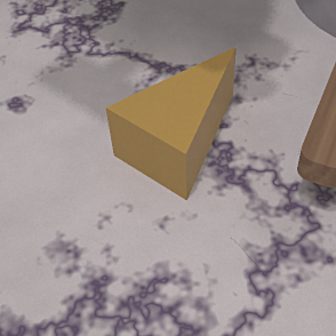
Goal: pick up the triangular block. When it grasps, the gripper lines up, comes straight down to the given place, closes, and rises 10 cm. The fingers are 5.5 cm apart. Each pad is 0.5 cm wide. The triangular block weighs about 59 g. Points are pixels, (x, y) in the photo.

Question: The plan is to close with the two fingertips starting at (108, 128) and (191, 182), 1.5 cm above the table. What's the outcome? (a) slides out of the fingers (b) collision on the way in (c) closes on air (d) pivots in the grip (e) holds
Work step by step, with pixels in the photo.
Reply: Way in: clear.
The fingers overlap it by 2.1 cm from their tips.
Width at the pads: 4.7 cm
Once gripped, the pads press on it head-on.
Weight: about 59 g
Center of mass: (178, 124), 2.5 cm horizontally from the middle of where it's gripped
The pads can hold that.
Answer: e
